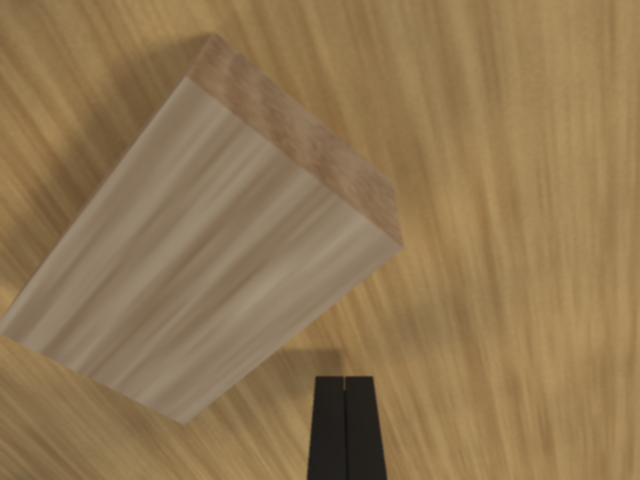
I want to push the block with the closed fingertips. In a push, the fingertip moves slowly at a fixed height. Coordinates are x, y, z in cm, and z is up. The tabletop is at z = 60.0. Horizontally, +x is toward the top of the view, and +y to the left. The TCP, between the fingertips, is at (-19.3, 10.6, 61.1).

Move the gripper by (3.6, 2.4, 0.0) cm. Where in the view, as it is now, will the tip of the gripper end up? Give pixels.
(233, 285)

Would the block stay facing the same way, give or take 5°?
Yes

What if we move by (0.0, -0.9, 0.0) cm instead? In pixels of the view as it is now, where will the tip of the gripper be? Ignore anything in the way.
(378, 396)

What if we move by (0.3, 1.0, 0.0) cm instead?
(302, 389)
